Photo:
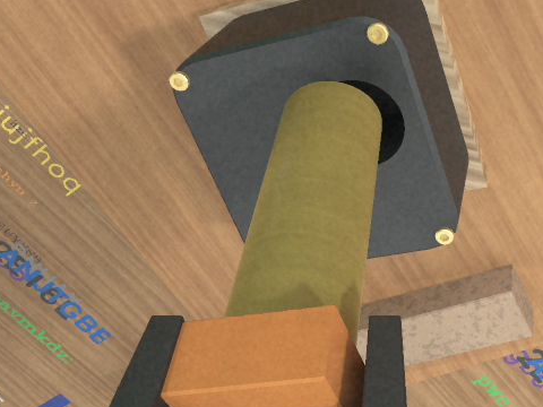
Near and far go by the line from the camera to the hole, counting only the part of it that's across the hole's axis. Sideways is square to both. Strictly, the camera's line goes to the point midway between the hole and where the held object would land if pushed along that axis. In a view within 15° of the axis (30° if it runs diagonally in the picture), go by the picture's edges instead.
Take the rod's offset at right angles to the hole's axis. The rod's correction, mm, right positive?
6.3 mm
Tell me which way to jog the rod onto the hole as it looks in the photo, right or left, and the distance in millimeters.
Right, 6.3 millimeters
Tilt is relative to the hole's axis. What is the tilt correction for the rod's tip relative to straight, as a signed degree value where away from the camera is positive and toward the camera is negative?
+8.6°
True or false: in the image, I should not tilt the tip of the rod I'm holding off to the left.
True
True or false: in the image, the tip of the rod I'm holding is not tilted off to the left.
False
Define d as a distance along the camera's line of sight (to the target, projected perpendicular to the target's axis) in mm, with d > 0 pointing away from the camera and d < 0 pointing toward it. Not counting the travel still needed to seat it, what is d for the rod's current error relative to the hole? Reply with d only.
-5.7
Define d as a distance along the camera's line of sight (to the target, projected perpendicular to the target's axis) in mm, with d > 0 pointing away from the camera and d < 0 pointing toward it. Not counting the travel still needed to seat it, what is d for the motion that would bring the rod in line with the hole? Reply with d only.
5.7
